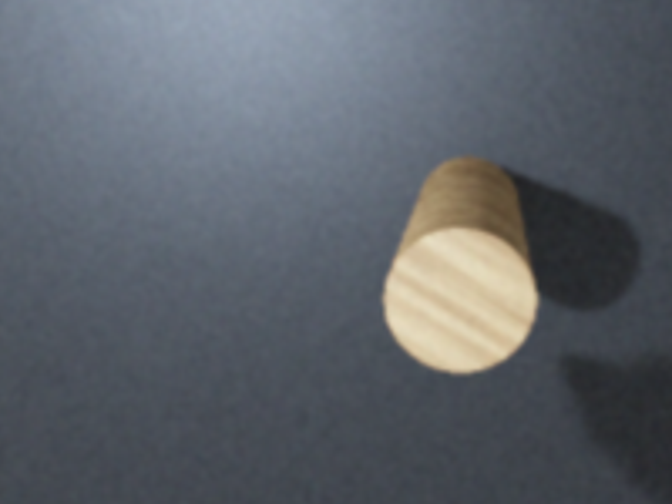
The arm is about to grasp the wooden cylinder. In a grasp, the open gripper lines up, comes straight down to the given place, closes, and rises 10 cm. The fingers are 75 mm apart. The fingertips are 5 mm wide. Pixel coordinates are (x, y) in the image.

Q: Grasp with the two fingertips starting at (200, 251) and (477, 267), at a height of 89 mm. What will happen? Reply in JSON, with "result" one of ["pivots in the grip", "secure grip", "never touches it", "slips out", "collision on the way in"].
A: {"result": "collision on the way in"}
